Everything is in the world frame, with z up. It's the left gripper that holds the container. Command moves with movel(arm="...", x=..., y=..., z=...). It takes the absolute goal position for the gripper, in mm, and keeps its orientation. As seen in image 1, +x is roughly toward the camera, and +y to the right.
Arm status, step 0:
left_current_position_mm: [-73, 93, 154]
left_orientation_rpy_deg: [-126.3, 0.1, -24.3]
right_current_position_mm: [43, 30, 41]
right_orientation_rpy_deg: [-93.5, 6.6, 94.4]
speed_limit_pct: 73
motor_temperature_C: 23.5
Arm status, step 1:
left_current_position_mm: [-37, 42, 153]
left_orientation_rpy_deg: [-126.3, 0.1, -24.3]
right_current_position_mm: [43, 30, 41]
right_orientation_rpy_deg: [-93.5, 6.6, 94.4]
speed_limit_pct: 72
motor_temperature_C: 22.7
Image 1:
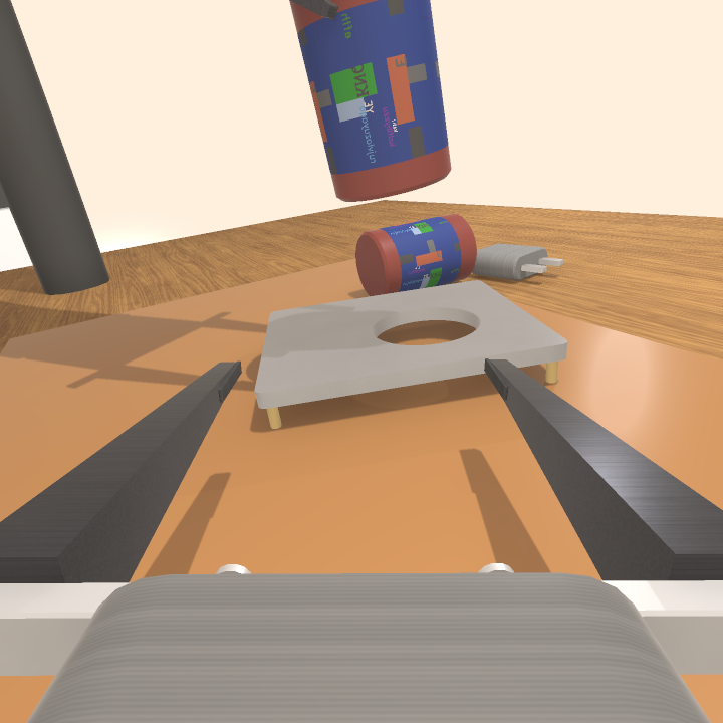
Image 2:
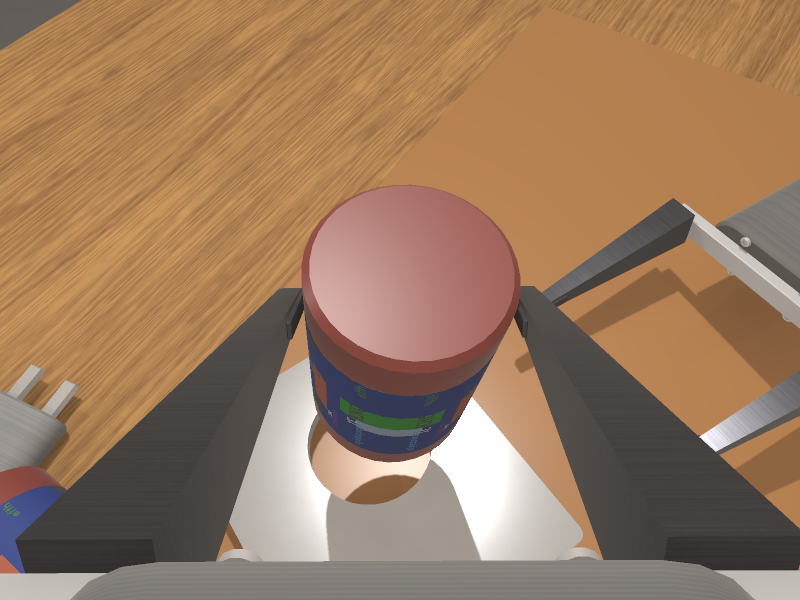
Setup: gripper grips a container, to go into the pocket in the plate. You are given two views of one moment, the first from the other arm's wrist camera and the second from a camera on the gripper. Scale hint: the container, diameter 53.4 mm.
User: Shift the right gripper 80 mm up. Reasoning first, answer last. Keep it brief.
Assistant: Now at [43, 30, 41]
Move by [0, 0, 80]
x: 43 + 0 = 43
y: 30 + 0 = 30
z: 41 + 80 = 121
=> movel(arm="right", x=43, y=30, z=121)
